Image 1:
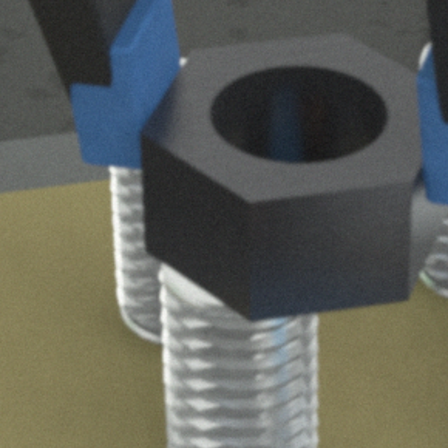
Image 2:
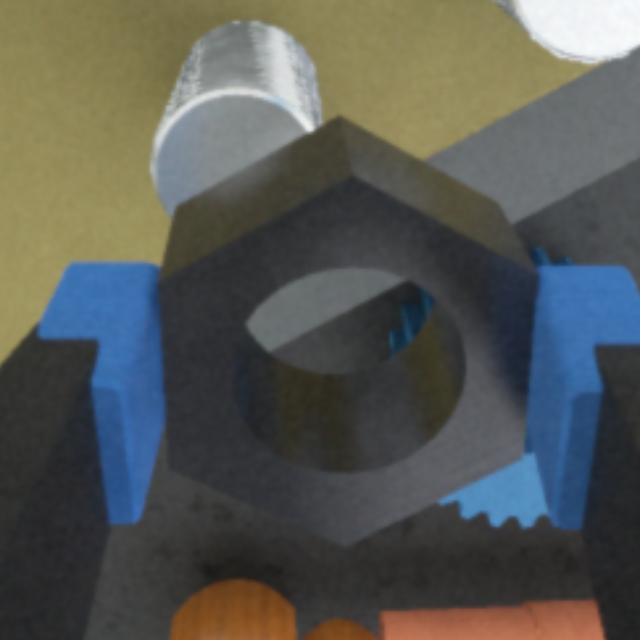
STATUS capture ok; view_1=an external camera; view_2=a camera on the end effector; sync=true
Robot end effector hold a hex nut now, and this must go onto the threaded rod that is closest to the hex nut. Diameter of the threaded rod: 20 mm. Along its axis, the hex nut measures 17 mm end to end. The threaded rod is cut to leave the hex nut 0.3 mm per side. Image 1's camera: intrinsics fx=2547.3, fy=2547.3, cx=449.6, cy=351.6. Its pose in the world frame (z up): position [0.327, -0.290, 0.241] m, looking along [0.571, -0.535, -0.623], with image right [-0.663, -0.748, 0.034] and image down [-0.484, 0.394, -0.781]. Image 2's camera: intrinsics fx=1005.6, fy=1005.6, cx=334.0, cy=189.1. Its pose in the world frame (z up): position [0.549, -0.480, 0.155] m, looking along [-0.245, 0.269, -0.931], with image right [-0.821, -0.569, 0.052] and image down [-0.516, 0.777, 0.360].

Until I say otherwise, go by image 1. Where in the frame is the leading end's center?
[298, 233]
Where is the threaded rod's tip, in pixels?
[238, 261]
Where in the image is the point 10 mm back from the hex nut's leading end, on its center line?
[298, 163]
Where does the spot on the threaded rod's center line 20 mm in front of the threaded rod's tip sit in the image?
[235, 128]
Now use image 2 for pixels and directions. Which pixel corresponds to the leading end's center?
[337, 287]
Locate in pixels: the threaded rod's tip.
[238, 173]
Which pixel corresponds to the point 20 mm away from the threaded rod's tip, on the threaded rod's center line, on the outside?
[230, 248]
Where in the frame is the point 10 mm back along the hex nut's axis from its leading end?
[343, 335]
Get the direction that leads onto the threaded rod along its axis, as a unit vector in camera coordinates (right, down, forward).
[-0.05, -0.36, 0.93]
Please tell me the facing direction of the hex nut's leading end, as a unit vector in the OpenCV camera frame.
[-0.06, -0.36, 0.93]
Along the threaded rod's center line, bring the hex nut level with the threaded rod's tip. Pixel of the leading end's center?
[331, 239]
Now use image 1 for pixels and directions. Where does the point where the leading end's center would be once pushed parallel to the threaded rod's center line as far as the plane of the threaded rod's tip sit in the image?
[298, 314]
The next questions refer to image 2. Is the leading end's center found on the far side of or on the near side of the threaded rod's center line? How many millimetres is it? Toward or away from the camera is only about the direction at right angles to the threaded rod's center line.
8 mm to the far side
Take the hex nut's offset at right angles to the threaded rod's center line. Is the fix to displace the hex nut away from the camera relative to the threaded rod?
No
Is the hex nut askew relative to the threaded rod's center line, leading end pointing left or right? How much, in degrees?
0°
